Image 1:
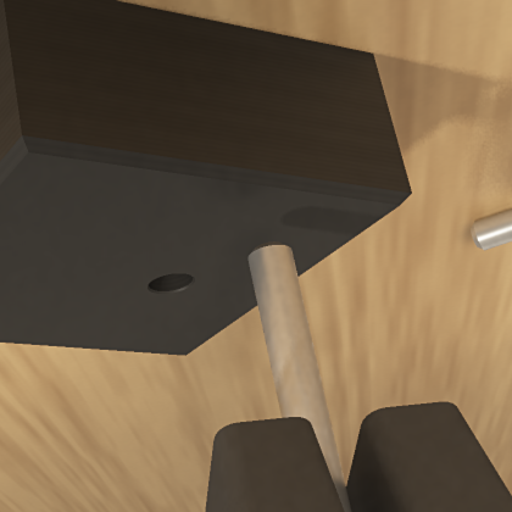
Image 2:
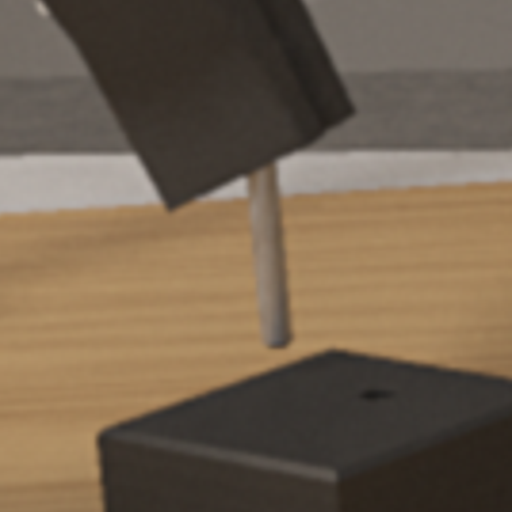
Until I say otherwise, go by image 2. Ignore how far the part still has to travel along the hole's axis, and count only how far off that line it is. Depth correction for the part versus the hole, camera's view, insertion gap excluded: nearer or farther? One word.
nearer
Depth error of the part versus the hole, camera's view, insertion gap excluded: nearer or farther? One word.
farther
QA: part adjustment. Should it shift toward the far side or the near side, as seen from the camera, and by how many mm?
Near side, 12 mm
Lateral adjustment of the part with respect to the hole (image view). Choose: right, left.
Right
